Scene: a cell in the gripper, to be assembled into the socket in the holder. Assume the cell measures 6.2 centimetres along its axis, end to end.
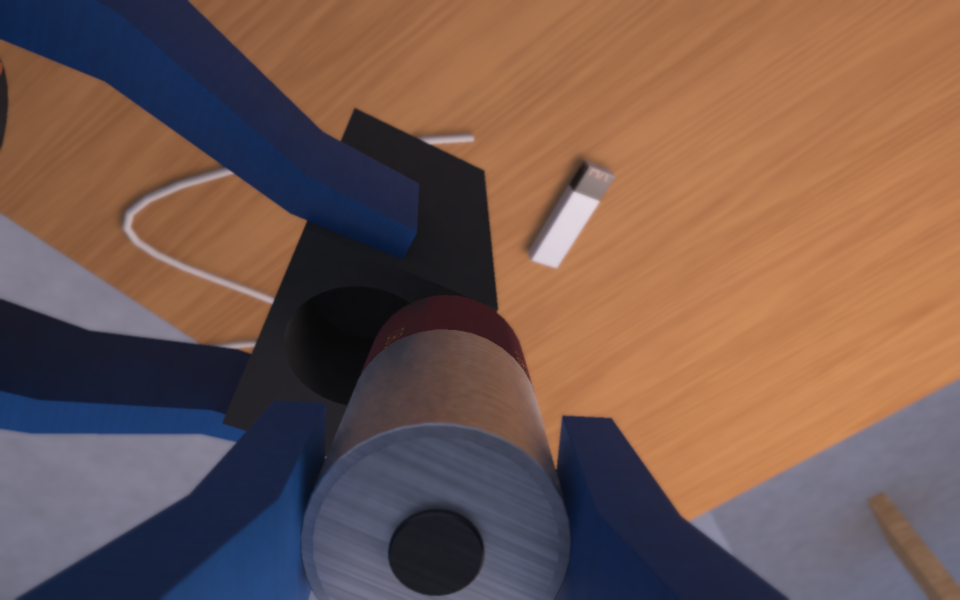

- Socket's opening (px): [362, 350]
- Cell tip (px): [447, 370]
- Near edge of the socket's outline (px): [365, 286]
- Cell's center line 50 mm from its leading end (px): [439, 499]
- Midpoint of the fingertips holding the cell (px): [440, 484]
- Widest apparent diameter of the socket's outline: 155 px
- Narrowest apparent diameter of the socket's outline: 120 px
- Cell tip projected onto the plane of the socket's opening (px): [447, 351]
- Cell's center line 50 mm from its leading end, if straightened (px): [443, 587]

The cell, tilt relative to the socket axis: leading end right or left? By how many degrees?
Right, 3°

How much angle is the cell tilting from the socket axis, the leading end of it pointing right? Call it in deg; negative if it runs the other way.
3

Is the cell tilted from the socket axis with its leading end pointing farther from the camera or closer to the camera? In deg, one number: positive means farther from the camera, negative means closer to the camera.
19

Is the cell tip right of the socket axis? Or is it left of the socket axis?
Right

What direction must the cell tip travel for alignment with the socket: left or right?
Left
